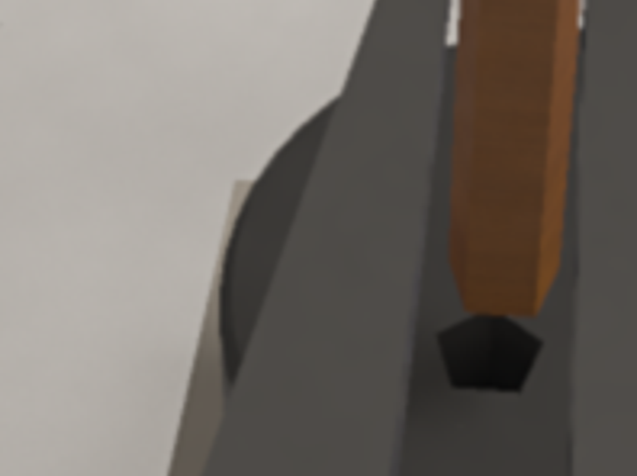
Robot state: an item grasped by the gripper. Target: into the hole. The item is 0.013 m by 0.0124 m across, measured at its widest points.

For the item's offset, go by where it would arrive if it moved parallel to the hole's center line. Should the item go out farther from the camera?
Yes
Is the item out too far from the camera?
No
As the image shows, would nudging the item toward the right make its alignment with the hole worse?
Yes
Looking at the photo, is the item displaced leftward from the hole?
No
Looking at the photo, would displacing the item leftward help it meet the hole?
Yes
